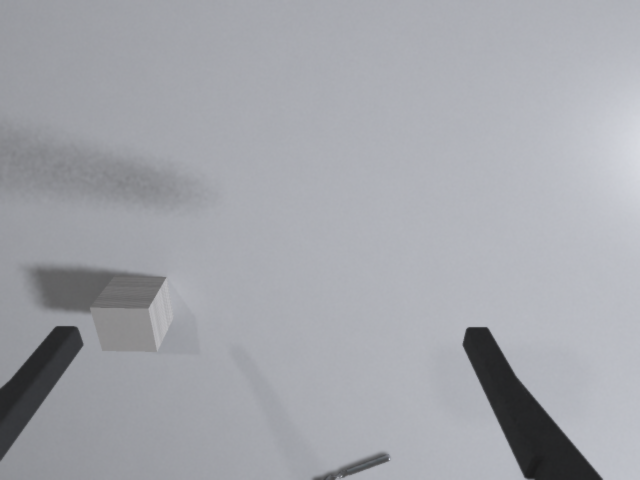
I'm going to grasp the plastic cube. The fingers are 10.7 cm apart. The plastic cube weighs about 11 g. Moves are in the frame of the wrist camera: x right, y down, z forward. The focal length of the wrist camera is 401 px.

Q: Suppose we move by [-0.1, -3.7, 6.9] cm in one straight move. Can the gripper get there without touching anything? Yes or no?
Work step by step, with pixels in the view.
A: Path of the gripper's tip: [274, 335] to [289, 217]
Height above the table: 6.5 cm to -1.3 cm
After 6.5 cm, a finger hits the table at [425, 238].
Answer: No

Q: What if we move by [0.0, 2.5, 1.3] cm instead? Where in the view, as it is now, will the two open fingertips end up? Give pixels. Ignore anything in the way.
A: [106, 404] and [448, 404]

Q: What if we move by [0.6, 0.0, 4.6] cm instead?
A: [166, 307] and [436, 308]
